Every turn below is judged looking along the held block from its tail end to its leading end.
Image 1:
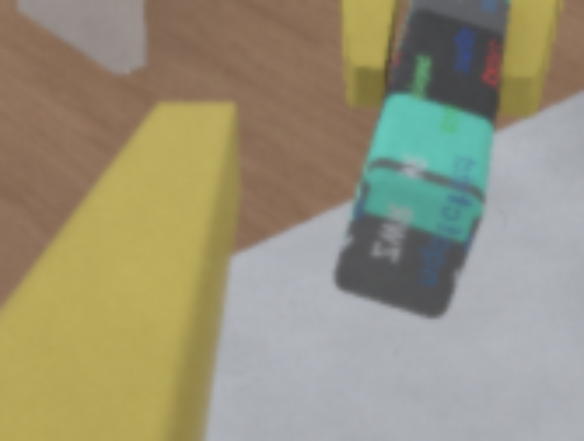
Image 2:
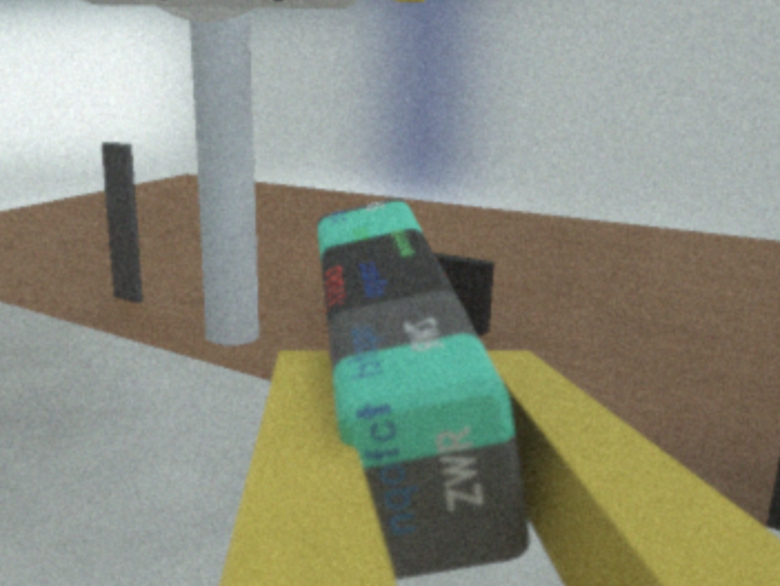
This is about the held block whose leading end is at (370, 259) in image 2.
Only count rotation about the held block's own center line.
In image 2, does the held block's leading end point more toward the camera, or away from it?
Away
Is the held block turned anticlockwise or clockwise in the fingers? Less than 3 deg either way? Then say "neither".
Anticlockwise
